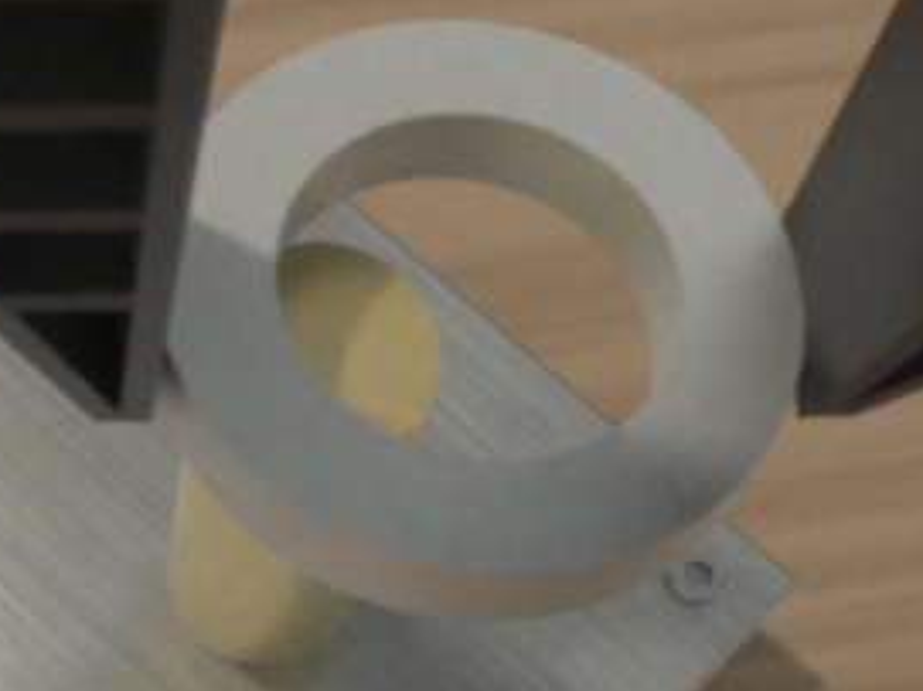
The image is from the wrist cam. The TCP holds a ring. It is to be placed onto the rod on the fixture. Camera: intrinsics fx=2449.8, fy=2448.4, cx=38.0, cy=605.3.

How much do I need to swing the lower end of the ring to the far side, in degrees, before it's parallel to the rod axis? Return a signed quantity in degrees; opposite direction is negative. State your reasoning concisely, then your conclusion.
If it were straight, the ring would be seen about 25° from end-on
It's seen about 34° from end-on
Its back end leans 34 - 25 = 9° to the far side, so its lower end points to the near side
So: 9

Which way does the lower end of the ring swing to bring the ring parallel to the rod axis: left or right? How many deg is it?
0 degrees

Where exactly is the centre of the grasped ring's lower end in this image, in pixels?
(456, 340)

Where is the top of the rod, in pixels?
(319, 351)

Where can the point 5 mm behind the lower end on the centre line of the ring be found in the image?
(476, 289)

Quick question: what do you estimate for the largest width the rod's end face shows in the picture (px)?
241 px

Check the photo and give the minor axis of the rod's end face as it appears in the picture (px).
219 px

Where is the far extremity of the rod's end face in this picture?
(354, 248)

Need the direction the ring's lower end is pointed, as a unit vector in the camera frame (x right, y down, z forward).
[-0.04, 0.43, 0.90]

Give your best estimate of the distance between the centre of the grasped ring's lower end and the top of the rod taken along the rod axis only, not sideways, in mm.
5.4 mm

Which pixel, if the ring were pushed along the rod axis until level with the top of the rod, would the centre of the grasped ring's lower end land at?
(441, 380)

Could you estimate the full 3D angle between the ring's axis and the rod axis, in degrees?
9 degrees
